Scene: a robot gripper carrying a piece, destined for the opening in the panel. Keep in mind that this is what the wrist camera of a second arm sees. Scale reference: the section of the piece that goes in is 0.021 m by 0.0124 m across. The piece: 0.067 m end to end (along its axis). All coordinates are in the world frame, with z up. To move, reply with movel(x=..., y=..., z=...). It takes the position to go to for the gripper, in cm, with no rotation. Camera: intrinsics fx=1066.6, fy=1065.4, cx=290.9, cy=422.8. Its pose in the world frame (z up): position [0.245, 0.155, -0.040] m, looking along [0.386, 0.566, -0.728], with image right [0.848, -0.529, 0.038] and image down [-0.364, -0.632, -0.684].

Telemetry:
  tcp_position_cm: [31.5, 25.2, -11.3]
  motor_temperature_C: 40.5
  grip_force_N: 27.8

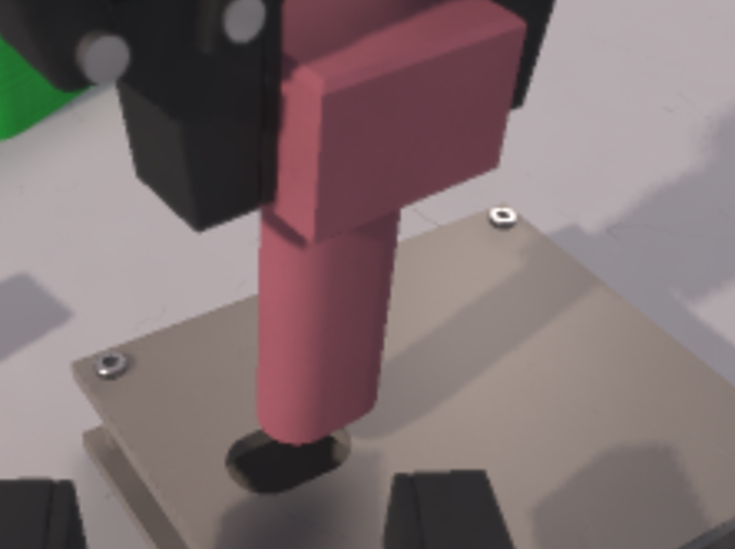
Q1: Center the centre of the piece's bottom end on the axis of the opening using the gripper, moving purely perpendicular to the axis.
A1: movel(x=31.2, y=25.4, z=-11.3)
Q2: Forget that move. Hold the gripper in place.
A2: movel(x=31.5, y=25.2, z=-11.3)
